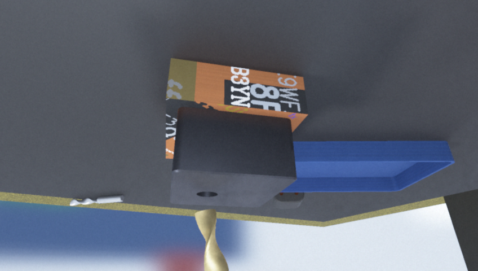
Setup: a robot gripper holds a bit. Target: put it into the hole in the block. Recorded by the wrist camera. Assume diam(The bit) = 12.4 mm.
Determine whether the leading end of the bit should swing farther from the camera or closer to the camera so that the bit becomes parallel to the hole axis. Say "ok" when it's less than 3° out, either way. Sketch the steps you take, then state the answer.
If it were straight, the bit would be seen about 79° from end-on
It's seen about 68° from end-on
Its rear end leans 79 - 68 = 11° closer to the camera, so its leading end points farther from the camera
Answer: Closer
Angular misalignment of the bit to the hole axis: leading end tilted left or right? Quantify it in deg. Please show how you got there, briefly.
Leading end at (205, 211)
30 mm back along its center line: (215, 265)
If it were straight, that would be at (202, 268)
The difference has a component of 12.7 px right
At about 1.9 px/mm, that's 12.7 / 1.9 = 6.7 mm
Its rear end leans asin(6.7 / 30) = 13° that way, so its leading end points left
Answer: 13° left
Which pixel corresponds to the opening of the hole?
(207, 194)
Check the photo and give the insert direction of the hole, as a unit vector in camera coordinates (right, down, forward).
[-0.01, -0.90, 0.44]
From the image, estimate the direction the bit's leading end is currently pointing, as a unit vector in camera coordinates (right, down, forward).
[-0.25, -0.78, 0.57]
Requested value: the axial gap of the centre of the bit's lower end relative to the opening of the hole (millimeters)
10.1
